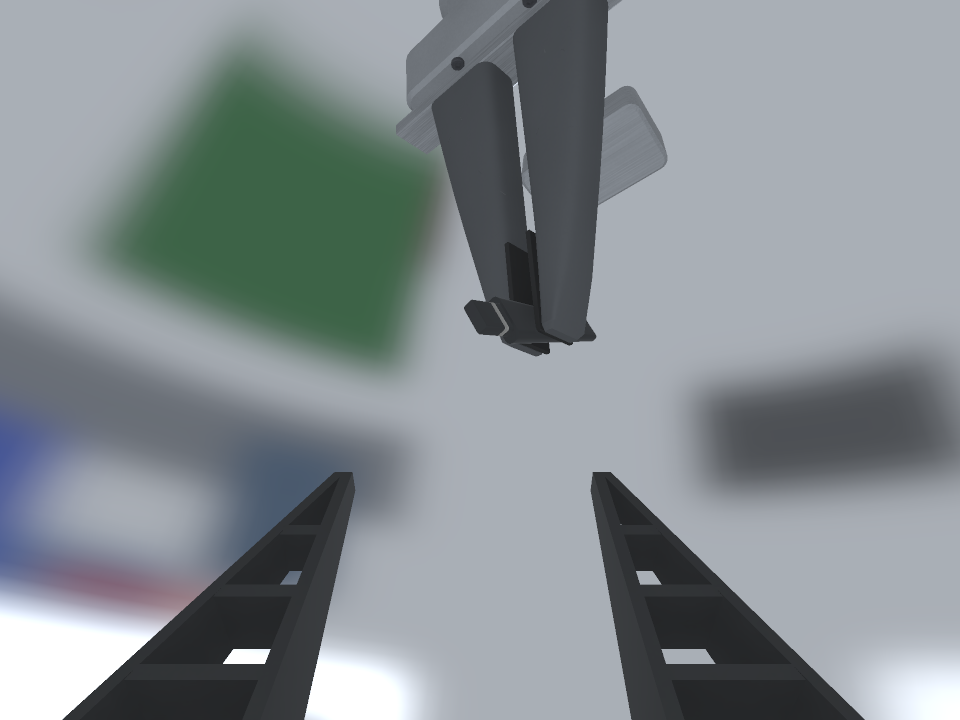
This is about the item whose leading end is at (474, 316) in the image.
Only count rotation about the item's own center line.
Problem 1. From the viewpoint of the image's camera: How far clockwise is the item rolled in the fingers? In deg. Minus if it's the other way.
-18
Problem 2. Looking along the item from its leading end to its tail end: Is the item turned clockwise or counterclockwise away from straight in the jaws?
Counterclockwise
